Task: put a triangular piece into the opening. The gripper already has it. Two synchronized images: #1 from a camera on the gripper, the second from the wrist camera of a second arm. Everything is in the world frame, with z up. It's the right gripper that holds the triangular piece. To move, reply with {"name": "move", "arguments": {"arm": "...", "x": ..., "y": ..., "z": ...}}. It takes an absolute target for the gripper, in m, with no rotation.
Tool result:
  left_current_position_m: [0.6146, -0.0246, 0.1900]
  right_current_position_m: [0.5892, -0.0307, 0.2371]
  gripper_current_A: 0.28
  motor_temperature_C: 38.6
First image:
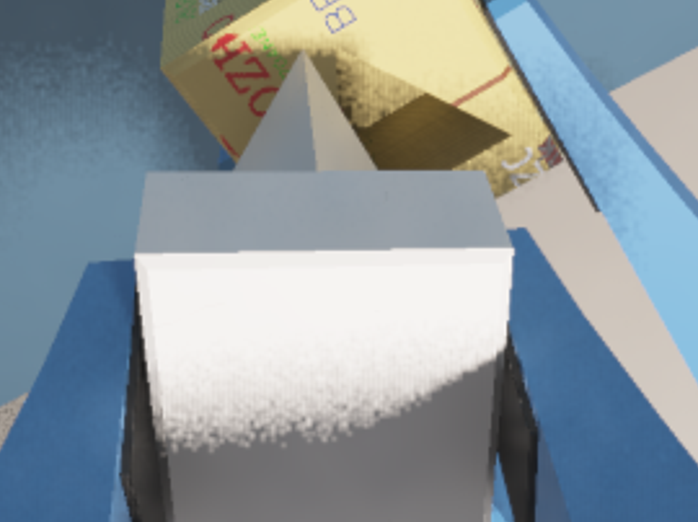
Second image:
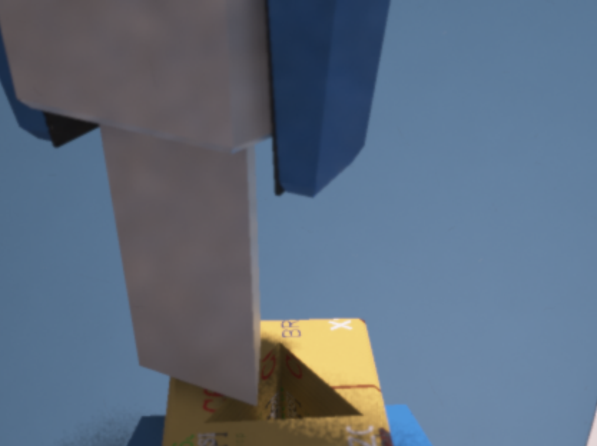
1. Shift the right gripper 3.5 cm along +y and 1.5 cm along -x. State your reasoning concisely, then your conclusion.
Now at [0.5892, -0.0307, 0.2371]
Move by [-0.0150, 0.0350, 0.0000]
x: 0.5892 - 0.0150 = 0.5742
y: -0.0307 + 0.0350 = 0.0043
z: 0.2371 + 0.0000 = 0.2371
Answer: {"name": "move", "arguments": {"arm": "right", "x": 0.5742, "y": 0.0043, "z": 0.2371}}
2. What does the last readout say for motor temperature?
38.6 C
